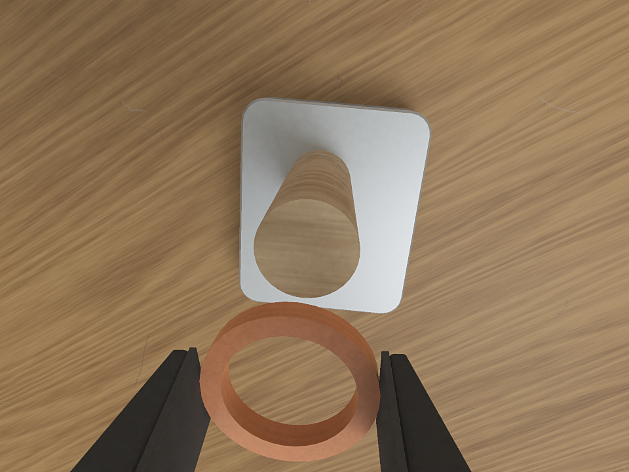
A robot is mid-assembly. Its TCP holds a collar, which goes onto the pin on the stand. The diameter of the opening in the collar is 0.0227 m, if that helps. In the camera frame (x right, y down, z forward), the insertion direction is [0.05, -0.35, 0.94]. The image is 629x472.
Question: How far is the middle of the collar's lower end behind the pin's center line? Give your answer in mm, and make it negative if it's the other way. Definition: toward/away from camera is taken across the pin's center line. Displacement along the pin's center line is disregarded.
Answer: 18.9
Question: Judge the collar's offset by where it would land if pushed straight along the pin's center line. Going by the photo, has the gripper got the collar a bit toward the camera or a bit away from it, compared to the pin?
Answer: A bit away from the camera, 18.9 mm.
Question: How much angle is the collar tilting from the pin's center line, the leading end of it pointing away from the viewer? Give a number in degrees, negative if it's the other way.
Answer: -1
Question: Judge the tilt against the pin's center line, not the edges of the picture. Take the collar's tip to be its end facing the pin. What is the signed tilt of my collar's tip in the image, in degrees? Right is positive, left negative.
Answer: 2°
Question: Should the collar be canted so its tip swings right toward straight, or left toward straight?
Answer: Left
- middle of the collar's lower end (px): (292, 375)
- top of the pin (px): (306, 250)
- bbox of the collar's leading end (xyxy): [209, 300, 378, 439]
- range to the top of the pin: 7.5 cm
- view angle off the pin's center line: 23 degrees
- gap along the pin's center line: 11.4 mm
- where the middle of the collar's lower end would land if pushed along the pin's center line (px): (298, 337)
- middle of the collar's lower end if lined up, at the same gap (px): (301, 278)
